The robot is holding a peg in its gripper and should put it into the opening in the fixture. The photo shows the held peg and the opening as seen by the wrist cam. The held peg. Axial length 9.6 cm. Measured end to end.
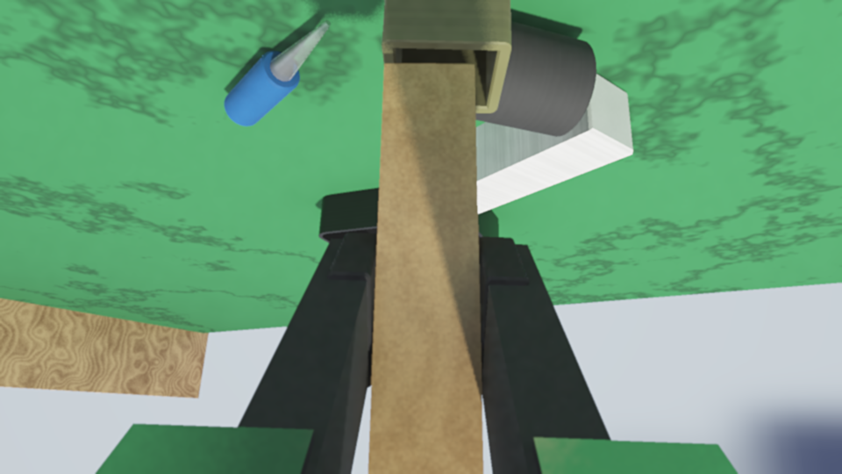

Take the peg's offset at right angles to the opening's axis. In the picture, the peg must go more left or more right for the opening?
More right
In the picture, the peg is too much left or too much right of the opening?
Too much left
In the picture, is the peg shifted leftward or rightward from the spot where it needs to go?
It's shifted leftward.
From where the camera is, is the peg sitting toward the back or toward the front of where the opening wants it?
front
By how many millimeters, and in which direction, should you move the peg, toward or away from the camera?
1.1 mm away from the camera
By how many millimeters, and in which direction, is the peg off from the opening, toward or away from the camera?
1.1 mm toward the camera
